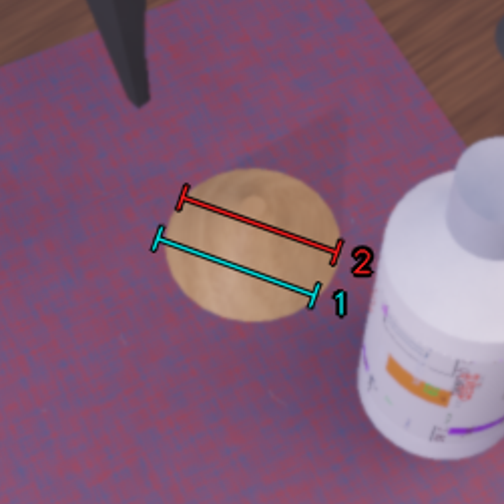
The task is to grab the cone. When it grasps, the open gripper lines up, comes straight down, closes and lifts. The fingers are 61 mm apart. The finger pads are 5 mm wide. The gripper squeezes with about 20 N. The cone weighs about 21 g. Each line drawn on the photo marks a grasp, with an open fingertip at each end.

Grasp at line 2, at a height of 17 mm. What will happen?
It slips out of the fingers as they lift.
